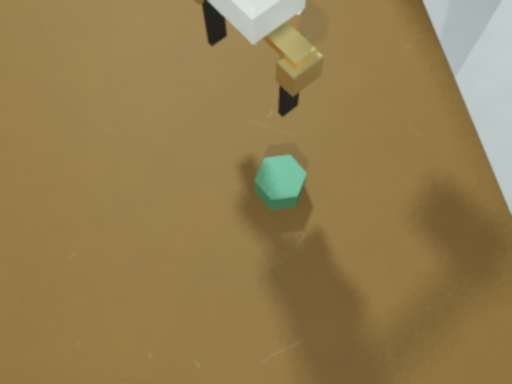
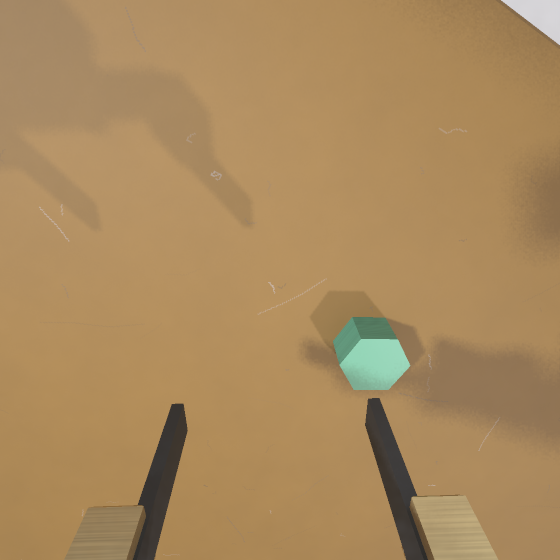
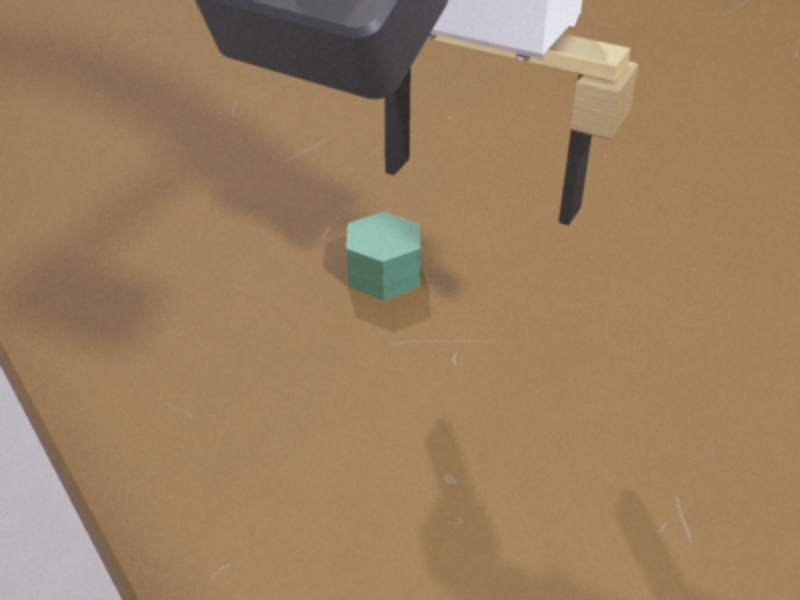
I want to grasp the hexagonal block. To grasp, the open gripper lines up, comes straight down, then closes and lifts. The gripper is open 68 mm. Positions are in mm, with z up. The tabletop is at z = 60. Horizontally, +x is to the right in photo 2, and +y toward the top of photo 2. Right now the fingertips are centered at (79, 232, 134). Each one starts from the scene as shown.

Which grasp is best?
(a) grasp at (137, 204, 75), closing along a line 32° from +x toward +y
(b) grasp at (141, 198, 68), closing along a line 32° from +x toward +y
(a)
